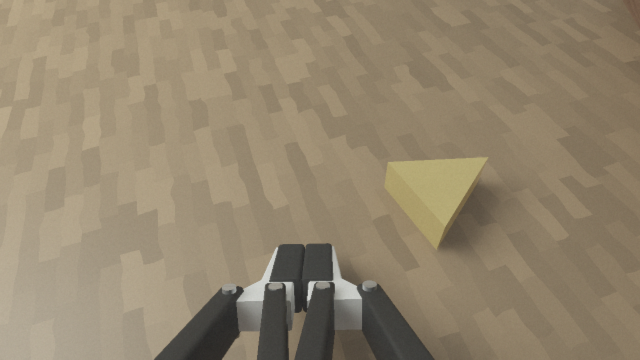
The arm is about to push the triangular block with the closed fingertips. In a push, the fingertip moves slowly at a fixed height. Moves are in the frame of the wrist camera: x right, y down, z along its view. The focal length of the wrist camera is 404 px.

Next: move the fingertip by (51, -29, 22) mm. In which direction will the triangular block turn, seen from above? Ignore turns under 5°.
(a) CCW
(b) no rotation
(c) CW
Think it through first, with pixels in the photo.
The push goes from (305, 258) to (414, 188).
In the photo, it goes mostly right.
The center of mass is at (436, 192).
The push's line passes above the center of mass.
Pushing right, above the center of mass, turns it clockwise.
Answer: c
